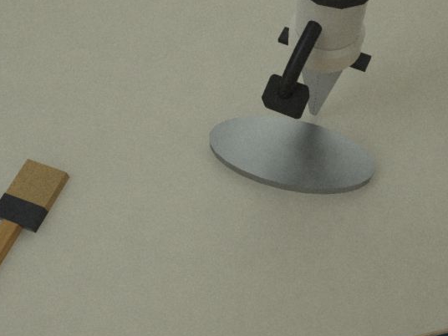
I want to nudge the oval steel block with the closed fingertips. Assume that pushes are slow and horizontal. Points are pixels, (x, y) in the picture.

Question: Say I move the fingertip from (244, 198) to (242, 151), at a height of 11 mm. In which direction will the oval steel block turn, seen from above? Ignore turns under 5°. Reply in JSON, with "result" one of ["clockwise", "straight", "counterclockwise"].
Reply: {"result": "clockwise"}

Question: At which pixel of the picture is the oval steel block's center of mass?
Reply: (290, 154)

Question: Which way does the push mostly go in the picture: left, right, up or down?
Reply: up
